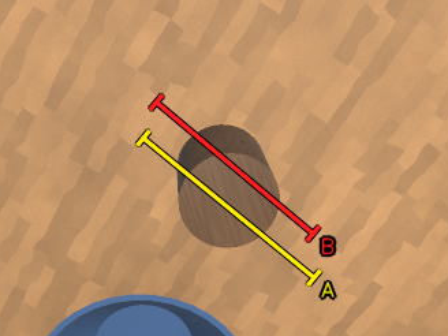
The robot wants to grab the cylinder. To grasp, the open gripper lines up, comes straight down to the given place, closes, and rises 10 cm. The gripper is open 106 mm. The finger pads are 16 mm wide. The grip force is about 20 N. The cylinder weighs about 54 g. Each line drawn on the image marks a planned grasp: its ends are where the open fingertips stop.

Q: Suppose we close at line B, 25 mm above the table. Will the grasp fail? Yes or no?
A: No
